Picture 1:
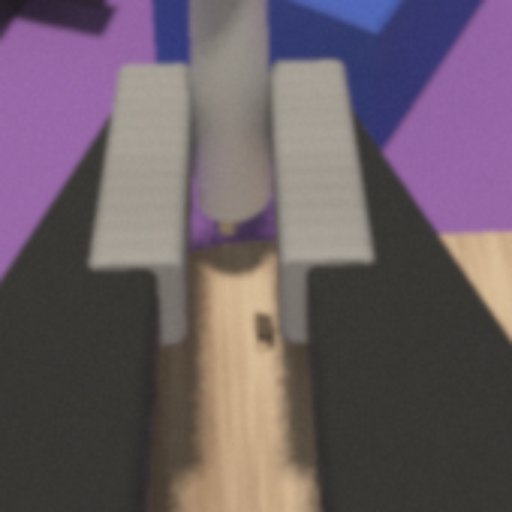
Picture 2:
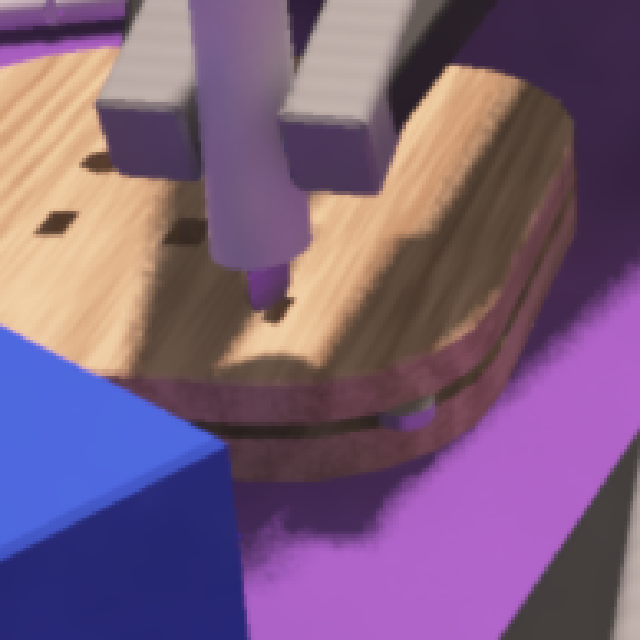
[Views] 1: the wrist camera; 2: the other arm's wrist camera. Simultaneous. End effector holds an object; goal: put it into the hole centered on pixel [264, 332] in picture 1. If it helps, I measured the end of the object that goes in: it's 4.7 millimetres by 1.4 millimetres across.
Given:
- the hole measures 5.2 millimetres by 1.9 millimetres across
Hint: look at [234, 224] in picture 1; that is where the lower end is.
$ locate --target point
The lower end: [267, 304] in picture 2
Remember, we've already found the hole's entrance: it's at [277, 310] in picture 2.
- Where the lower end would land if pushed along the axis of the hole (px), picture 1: [235, 258]

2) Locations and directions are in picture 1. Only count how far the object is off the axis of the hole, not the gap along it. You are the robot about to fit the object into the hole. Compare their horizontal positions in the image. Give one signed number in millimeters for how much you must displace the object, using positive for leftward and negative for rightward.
-3.0 mm
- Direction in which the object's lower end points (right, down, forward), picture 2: [-0.02, 0.88, 0.47]
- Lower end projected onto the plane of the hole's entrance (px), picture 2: [274, 366]

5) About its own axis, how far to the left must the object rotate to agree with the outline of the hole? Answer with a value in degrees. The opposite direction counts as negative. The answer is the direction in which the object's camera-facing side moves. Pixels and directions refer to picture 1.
-27.9
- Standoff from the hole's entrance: 6.0 mm
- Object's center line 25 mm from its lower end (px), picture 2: [240, 31]
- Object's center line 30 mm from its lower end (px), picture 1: [228, 17]
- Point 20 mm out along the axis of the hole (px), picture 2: [256, 102]
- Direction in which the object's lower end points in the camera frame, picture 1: [0.02, 0.74, 0.67]

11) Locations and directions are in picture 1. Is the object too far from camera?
Yes

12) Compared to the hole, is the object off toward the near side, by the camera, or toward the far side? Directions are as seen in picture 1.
Toward the far side, 9.5 mm.

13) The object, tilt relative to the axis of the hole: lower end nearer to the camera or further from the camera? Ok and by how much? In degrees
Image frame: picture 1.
Nearer, 1.1°
